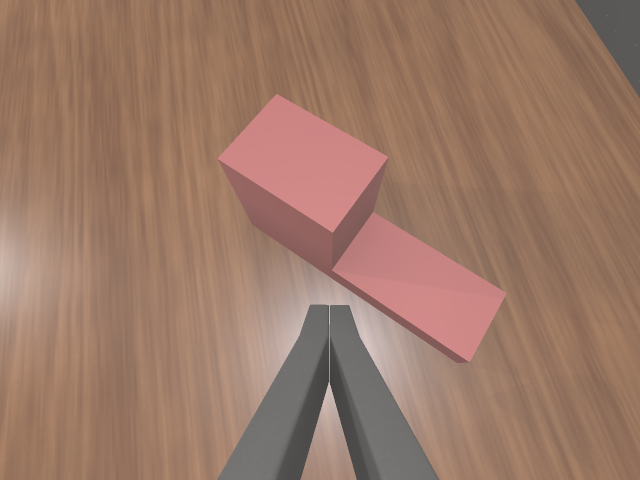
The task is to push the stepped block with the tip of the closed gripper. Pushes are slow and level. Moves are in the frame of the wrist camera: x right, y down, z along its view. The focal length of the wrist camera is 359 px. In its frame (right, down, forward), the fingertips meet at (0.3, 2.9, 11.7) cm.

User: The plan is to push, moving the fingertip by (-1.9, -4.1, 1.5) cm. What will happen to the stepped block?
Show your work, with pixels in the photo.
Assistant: The push goes from (329, 328) to (278, 208).
In the photo, it goes mostly up.
The center of mass is at (335, 220). Projected to the push's height, it's at (336, 206).
The push's line passes left of the center of mass.
Pushing up, left of the center of mass, turns it clockwise.
Answer: It slides, and turns clockwise by about 10° (seen from above).

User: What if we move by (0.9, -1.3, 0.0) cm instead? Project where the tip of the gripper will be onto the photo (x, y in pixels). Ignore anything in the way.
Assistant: (356, 288)

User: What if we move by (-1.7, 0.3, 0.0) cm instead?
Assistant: (278, 338)

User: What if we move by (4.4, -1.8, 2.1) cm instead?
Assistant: (441, 269)

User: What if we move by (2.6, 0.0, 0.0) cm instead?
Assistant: (409, 328)

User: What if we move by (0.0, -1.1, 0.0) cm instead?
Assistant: (329, 293)
